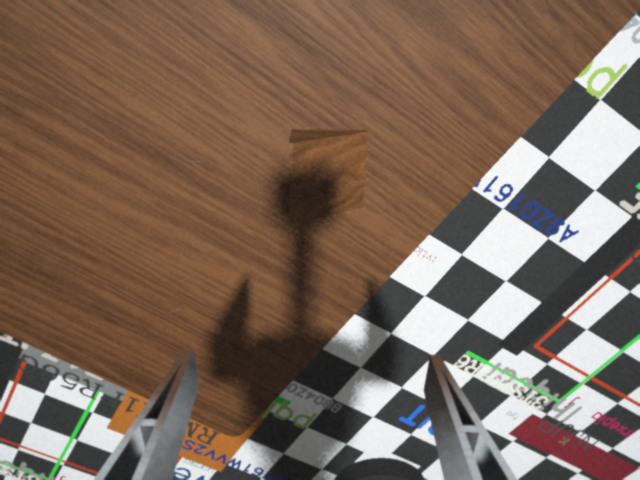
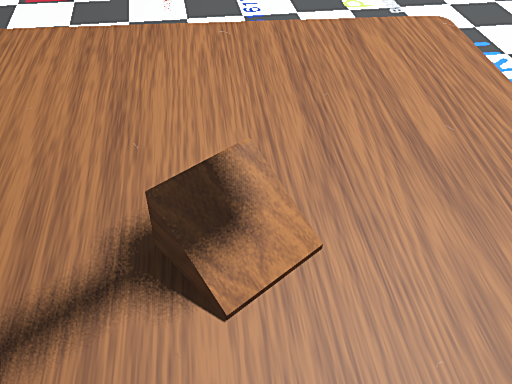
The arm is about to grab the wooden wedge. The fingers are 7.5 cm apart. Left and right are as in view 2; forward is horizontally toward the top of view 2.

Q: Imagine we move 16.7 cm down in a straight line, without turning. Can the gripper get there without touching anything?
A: No
